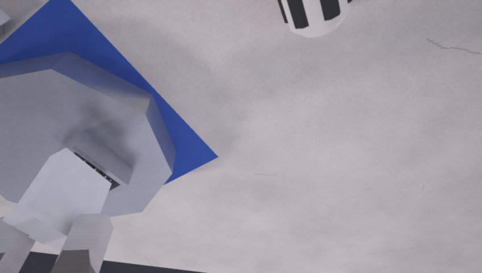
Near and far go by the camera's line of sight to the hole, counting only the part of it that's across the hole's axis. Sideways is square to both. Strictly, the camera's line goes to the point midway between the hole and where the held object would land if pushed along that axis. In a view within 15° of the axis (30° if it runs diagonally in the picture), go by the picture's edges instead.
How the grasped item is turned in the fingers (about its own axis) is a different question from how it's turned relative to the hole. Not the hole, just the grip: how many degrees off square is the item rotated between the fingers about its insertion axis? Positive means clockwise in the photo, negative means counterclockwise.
-30°

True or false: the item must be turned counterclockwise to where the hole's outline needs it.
True

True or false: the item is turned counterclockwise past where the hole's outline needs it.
False

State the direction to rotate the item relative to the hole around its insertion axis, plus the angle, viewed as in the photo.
counterclockwise, 4°

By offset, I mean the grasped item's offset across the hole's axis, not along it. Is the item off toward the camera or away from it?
toward

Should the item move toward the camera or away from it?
away

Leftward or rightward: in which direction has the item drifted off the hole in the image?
Leftward
